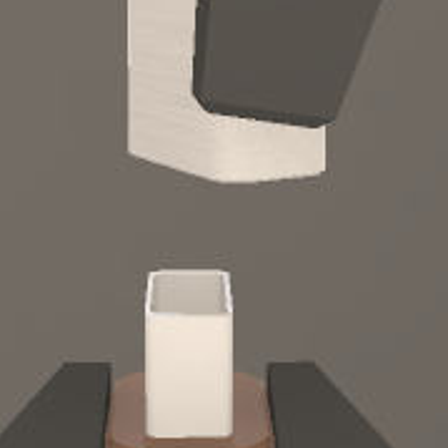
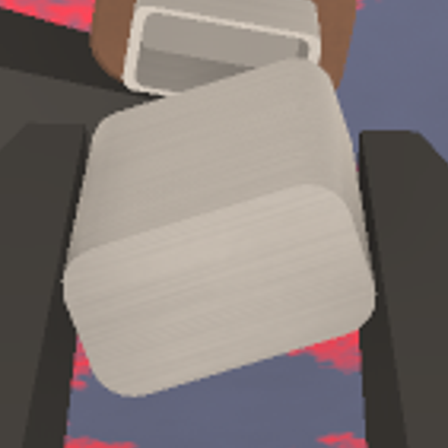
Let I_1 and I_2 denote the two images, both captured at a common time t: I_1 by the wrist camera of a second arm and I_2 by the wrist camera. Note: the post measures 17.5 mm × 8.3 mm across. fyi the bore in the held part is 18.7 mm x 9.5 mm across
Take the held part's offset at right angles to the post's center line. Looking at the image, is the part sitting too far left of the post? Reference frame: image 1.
No
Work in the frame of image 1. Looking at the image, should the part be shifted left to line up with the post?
Yes
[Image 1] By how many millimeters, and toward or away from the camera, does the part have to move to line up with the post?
0.9 mm toward the camera.
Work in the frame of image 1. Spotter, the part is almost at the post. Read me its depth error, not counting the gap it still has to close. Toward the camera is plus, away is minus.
-0.9 mm
